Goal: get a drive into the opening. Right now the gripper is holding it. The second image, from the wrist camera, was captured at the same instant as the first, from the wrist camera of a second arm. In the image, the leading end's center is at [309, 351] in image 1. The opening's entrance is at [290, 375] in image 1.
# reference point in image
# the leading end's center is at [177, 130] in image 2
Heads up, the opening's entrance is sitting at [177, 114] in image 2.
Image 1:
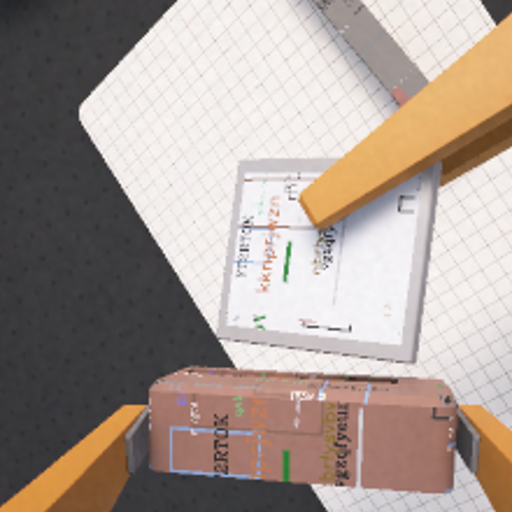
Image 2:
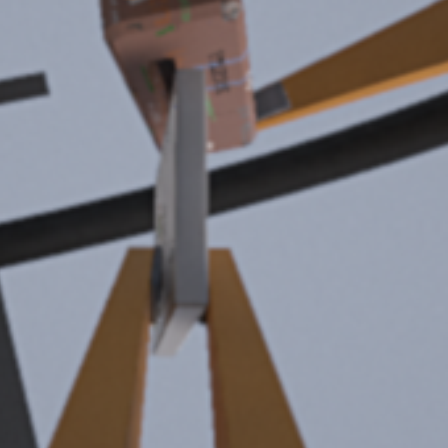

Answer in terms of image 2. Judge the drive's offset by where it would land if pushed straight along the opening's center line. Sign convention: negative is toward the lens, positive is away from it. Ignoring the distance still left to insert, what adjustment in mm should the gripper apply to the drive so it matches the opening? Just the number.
6.0
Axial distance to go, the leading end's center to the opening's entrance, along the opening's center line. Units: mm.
7.9 mm
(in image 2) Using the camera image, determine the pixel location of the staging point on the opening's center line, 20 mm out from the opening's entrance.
[187, 175]
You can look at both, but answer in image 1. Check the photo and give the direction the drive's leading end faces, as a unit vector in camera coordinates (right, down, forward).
[-0.13, 0.99, 0.00]
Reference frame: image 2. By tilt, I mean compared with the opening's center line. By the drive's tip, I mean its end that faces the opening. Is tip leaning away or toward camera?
away
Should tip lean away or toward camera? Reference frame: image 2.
toward
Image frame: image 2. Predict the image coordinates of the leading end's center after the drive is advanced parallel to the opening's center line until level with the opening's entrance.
[173, 105]
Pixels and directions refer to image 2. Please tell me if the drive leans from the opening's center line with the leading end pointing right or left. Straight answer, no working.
right
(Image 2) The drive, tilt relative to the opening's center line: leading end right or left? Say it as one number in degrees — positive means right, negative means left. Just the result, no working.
8
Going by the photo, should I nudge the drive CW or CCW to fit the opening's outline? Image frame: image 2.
Nudge it 15° CCW.
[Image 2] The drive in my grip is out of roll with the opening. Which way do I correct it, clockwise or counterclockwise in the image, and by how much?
Counterclockwise, by 15°.
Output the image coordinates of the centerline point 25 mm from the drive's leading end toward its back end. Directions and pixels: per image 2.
[176, 210]
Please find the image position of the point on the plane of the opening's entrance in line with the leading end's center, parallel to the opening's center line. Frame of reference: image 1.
[309, 376]
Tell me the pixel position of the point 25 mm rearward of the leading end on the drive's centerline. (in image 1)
[320, 270]
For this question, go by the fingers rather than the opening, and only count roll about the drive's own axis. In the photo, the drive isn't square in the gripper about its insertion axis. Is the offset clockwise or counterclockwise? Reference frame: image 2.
Clockwise
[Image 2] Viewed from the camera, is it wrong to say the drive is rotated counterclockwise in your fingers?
Yes
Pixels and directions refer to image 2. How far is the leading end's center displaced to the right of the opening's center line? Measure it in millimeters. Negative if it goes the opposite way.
-0.8
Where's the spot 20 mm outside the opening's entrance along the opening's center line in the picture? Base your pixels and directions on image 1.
[291, 311]
